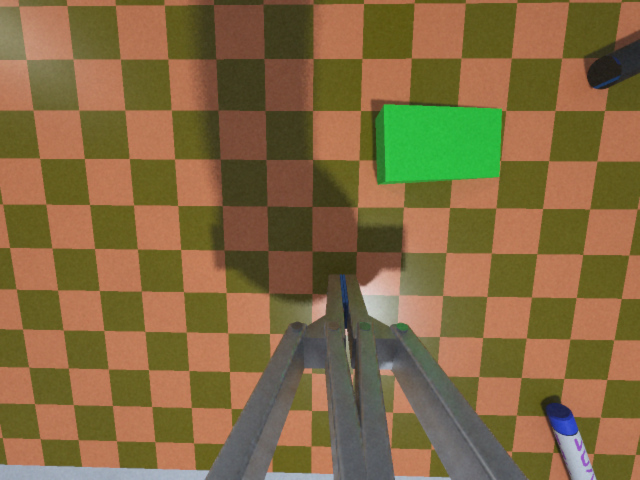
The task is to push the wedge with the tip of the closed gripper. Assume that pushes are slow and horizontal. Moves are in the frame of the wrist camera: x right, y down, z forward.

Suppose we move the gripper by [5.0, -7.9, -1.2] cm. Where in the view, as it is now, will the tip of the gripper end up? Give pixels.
[435, 146]

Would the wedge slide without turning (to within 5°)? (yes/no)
yes
